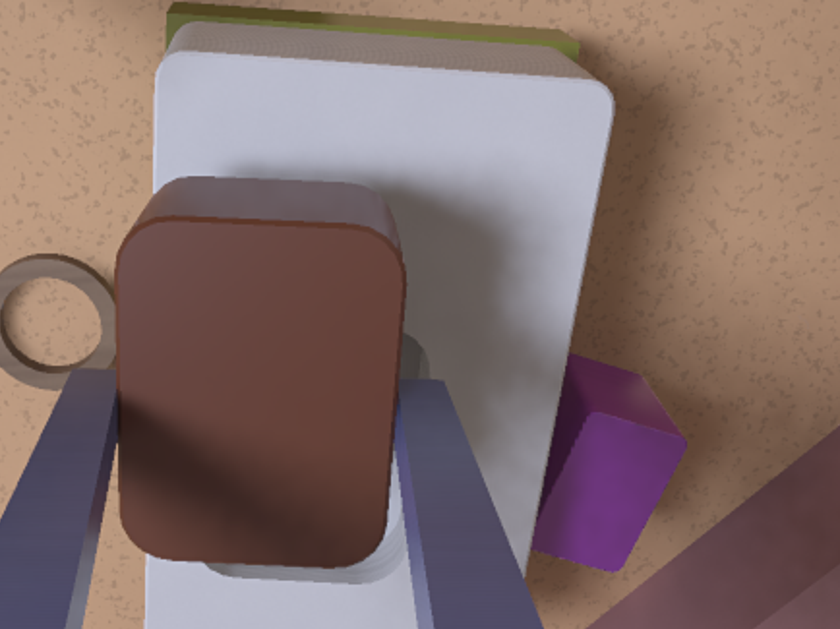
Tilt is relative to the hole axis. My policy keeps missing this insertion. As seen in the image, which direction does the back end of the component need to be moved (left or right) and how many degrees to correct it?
Right, 2 degrees

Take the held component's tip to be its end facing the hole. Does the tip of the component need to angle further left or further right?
Further left

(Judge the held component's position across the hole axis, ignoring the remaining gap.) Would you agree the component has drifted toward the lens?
Yes

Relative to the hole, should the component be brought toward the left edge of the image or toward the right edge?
It should be brought toward the right edge.

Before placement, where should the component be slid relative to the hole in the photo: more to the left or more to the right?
It should be slid more to the right.

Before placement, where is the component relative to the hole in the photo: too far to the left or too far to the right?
It's too far to the left.

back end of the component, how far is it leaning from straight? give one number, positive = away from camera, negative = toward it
-4°

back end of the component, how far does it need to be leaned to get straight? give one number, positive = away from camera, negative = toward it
+4°

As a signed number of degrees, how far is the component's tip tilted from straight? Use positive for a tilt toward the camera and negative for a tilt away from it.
-4°

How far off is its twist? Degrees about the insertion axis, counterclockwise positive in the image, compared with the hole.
+2
